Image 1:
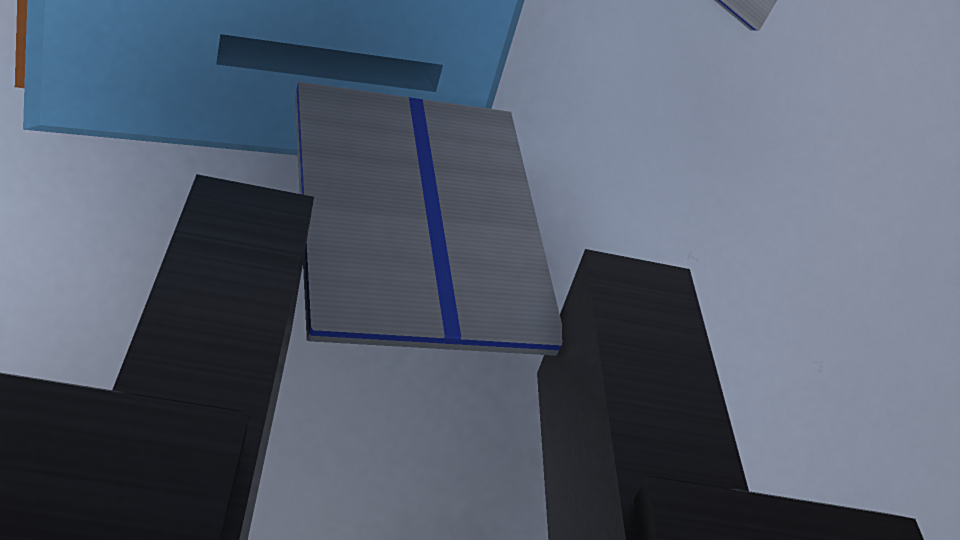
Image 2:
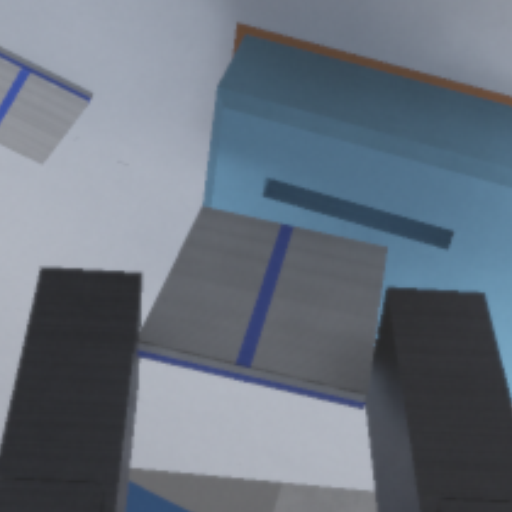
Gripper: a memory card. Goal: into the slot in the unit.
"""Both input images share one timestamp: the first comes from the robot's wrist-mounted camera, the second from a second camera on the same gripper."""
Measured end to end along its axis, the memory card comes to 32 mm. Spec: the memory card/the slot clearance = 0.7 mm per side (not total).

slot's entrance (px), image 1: [333, 64]
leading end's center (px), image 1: [405, 103]
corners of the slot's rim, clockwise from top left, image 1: [220, 34], [443, 64], [435, 92], [216, 64]
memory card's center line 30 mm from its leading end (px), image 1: [438, 325]
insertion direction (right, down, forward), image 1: [-0.30, -0.58, 0.76]
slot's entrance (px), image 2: [356, 213]
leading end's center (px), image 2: [293, 232]
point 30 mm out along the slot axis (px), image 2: [298, 387]
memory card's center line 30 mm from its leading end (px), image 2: [252, 364]
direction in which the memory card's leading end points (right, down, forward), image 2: [0.16, -0.40, 0.90]
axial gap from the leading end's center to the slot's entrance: 7.1 mm
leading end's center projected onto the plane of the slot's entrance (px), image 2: [306, 197]
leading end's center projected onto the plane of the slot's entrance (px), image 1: [391, 74]

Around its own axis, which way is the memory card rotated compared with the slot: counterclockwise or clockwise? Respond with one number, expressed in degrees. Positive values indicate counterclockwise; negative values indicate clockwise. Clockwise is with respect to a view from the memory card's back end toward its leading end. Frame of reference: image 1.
+1

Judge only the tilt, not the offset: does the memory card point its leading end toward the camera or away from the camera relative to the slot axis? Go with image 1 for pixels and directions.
toward

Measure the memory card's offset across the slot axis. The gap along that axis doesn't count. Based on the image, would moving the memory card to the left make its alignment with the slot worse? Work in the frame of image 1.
No

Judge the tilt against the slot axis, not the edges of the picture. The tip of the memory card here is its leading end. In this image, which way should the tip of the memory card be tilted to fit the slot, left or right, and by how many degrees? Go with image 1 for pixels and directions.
Left, 13 degrees

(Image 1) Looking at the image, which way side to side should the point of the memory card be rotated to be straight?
Left

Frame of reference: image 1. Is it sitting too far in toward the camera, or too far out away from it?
Too far out away from it
